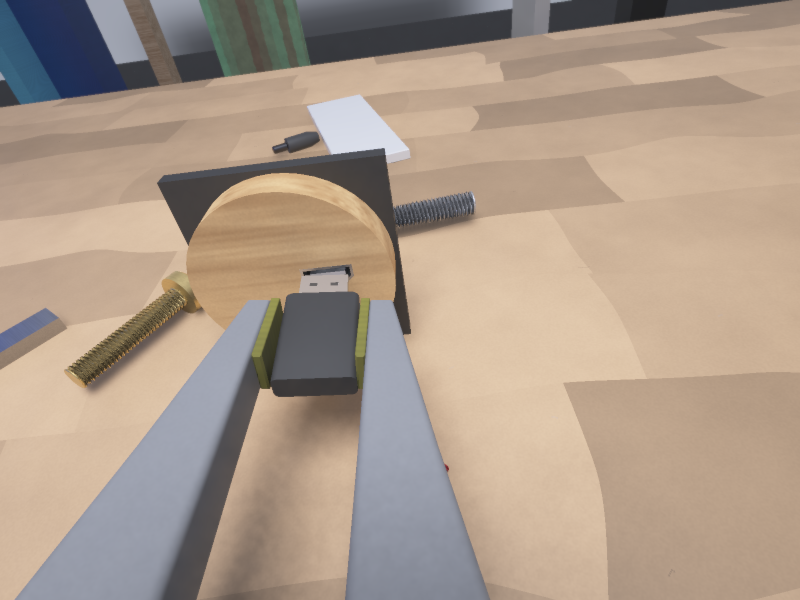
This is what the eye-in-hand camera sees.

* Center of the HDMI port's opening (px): [327, 275]
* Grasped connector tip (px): [325, 280]
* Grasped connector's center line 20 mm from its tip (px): [320, 328]
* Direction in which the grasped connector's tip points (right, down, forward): [-0.05, -0.70, 0.71]
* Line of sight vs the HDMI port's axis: 37.8°
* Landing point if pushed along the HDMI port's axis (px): [327, 272]
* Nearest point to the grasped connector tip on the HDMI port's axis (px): [326, 283]
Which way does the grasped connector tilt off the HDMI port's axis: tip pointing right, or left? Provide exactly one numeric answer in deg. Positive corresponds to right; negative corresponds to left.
-2.9
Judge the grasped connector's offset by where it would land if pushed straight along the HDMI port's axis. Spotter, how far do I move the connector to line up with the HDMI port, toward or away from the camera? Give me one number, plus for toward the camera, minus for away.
-1 mm
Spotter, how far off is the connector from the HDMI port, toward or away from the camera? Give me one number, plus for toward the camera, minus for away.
+1 mm
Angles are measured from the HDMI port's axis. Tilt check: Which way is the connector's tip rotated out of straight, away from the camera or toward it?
The tip is rotated 3.8° toward the camera.
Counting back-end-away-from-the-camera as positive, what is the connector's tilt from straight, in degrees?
3.8 degrees
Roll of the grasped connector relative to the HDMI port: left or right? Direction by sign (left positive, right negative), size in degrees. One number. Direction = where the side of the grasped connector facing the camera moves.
-6.9
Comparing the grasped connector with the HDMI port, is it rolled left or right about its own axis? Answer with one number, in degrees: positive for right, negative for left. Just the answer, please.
6.9
